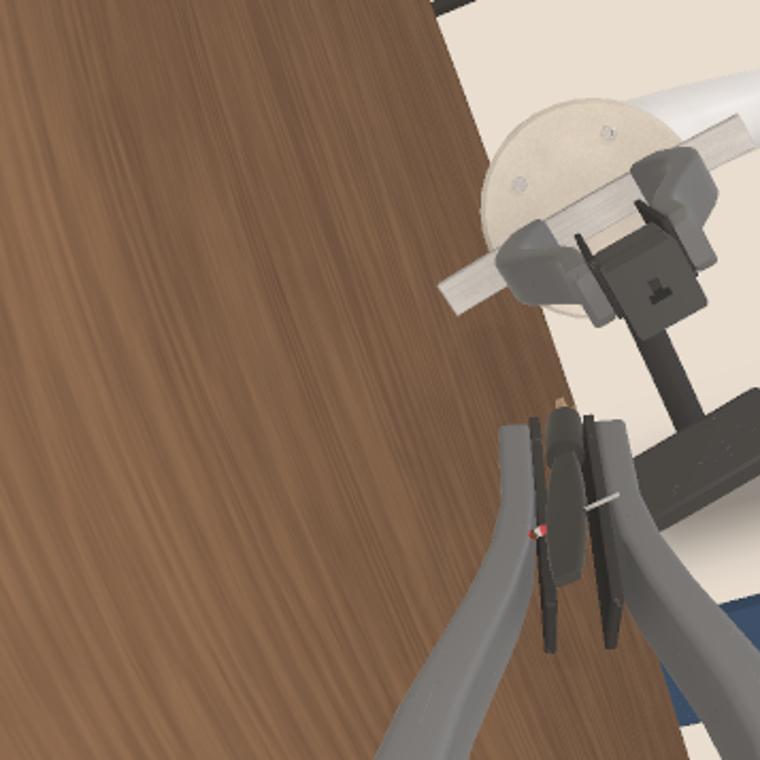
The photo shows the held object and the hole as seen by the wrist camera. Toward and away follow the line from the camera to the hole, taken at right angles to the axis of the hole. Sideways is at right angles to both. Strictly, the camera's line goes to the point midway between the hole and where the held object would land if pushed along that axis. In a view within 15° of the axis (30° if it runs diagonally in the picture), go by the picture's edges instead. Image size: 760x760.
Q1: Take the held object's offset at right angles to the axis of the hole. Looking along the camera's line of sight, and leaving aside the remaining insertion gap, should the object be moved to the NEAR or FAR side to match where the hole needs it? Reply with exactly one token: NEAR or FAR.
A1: NEAR

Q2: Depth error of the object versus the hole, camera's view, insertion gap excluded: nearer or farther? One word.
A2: farther

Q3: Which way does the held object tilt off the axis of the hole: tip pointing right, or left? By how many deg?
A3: Right, 3 deg

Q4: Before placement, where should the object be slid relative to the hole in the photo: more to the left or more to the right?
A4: It should be slid more to the right.

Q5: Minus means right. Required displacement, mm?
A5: -25.4 mm

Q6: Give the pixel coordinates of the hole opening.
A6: (657, 289)

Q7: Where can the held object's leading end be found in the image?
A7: (563, 406)

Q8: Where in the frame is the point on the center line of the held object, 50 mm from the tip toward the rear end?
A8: (566, 541)

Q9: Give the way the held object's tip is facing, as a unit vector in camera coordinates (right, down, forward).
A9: [0.04, -0.44, 0.90]

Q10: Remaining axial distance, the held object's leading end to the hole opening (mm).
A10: 2.1 mm
